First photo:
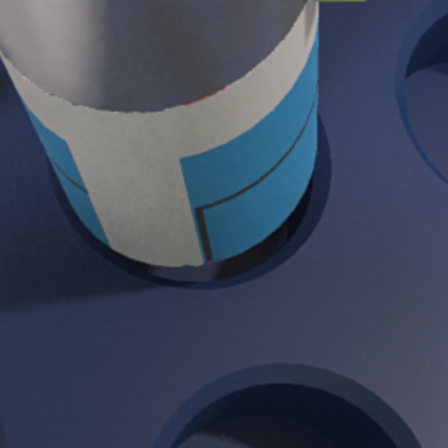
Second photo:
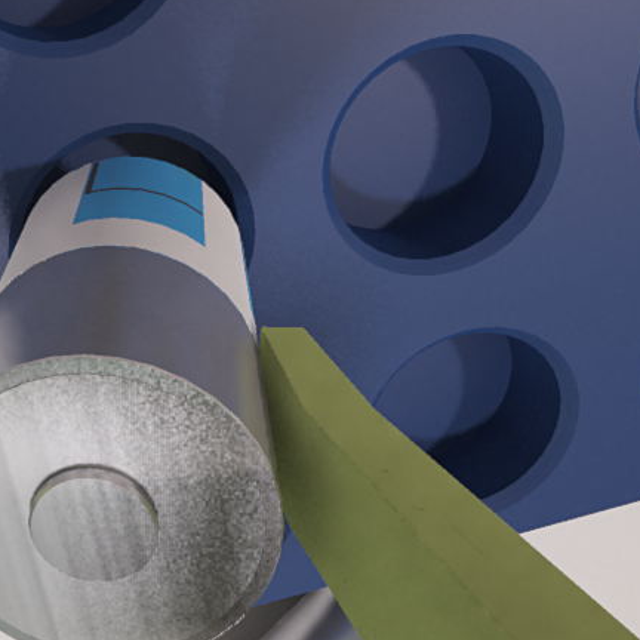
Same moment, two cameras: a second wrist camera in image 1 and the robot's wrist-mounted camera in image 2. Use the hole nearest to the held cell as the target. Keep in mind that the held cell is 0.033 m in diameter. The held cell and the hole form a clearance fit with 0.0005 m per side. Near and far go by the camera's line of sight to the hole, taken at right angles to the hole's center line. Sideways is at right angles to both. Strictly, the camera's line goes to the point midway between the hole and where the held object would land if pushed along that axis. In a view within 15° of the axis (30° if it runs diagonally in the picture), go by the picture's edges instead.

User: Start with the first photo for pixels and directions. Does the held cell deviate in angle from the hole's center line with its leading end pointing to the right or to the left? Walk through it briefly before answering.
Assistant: Leading end at (186, 147)
20 mm back along its center line: (166, 53)
If it were straight, that would be at (212, 50)
The difference has a component of 43.7 px to the left
At about 9.15 px/mm, that's 43.7 / 9.15 = 4.8 mm
Its back end leans asin(4.8 / 20) = 14° that way, so its leading end points to the right
Answer: Right

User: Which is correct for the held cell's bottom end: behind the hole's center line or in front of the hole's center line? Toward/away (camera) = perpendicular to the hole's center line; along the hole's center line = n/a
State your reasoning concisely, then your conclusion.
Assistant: The first photo: leading end at (186, 147), hole at (191, 155)
The second photo: leading end at (130, 262), hole at (132, 244)
Let g be the gap along the axis, d the offset away from the first photo's camera, and s the offset to the right in the first photo
s ≈ -0.8 mm
In the first photo it looks 0.8 mm out along the axis: 0.52 g + 0.85 d = 0.8
In the second photo it looks 2.1 mm out along the axis: 0.41 g - 0.66 d + 0.63 s = 2.1
Solving: g = 4.0 mm, d = -1.5 mm
Answer: In front

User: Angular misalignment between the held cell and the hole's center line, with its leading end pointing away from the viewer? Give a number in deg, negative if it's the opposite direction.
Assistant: 4
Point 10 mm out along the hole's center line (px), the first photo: (203, 112)
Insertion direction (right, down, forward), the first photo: [-0.11, 0.22, 0.97]
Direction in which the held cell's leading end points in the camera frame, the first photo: [0.14, 0.20, 0.97]
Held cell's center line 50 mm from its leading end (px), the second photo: (103, 452)
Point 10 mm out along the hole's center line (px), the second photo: (147, 269)
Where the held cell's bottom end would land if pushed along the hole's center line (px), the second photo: (124, 253)
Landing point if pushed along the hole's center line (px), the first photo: (182, 164)

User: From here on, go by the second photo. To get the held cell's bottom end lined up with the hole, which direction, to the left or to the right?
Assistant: Right

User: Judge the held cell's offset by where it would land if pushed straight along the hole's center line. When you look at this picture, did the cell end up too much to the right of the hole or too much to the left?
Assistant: left
